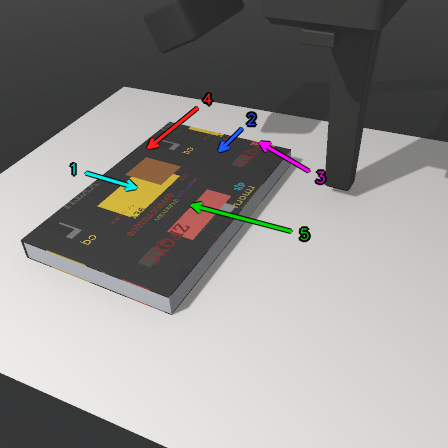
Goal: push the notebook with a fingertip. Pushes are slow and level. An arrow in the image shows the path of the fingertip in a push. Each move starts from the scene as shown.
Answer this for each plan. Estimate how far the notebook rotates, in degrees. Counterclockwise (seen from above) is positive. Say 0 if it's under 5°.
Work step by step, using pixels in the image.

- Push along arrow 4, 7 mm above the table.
Center of mass: (170, 198)
Path: (196, 108) to (148, 147)
Looking along the push, its line passes 47 mm right of the center of mass.
Pushing on the right turns it counterclockwise.
Answer: 10

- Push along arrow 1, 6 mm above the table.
Center of mass: (170, 198)
Path: (86, 173) to (135, 187)
Looking along the push, its line passes 1 mm left of the center of mass.
That leaves almost no lever to turn it.
Answer: 0

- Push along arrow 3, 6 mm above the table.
Center of mass: (170, 198)
Path: (308, 170) to (260, 143)
Looking along the push, its line passes 86 mm right of the center of mass.
Pushing on the right turns it counterclockwise.
Answer: 18
